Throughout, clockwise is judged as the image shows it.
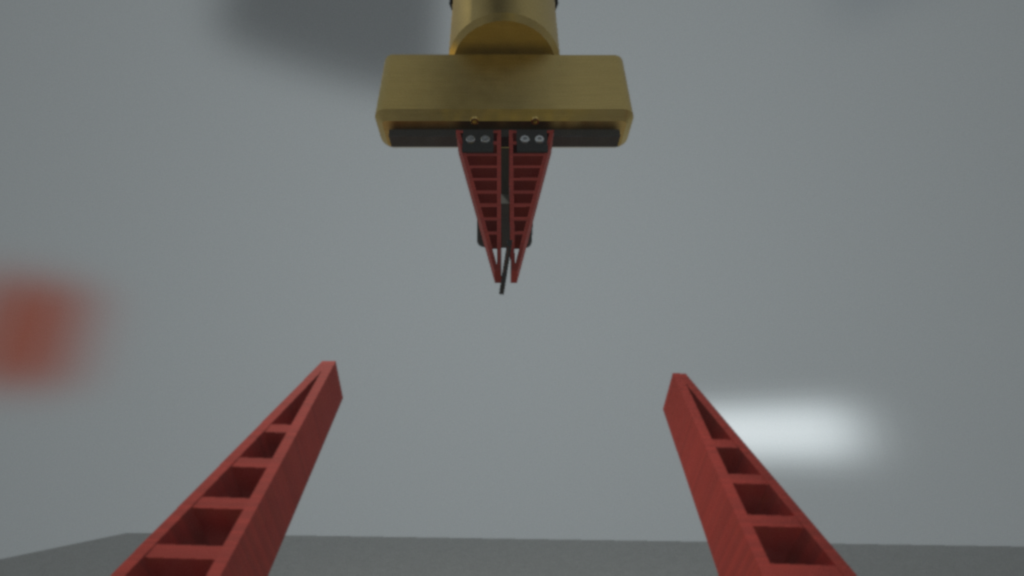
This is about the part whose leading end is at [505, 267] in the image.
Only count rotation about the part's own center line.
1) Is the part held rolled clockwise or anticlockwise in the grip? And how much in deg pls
Clockwise, 9.4 degrees
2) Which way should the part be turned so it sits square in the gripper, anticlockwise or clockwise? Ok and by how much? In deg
Anticlockwise, 9.4 degrees
